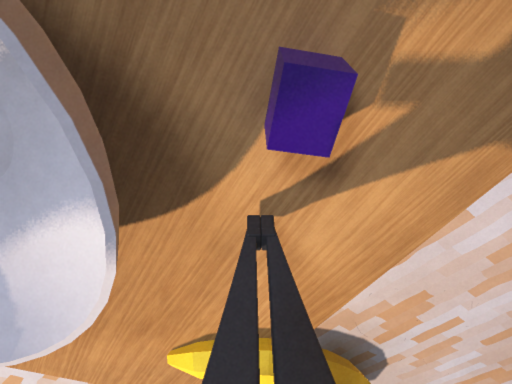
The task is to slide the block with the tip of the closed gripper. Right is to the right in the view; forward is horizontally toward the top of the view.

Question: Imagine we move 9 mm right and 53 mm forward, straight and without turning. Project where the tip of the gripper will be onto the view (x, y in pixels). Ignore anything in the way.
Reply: (284, 124)

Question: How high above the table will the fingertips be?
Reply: 7 mm

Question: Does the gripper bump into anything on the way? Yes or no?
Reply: Yes

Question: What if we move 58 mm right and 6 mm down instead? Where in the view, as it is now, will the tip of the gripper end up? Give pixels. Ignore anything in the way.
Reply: (371, 213)

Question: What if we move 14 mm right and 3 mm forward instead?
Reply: (288, 217)

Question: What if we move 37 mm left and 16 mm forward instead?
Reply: (182, 197)
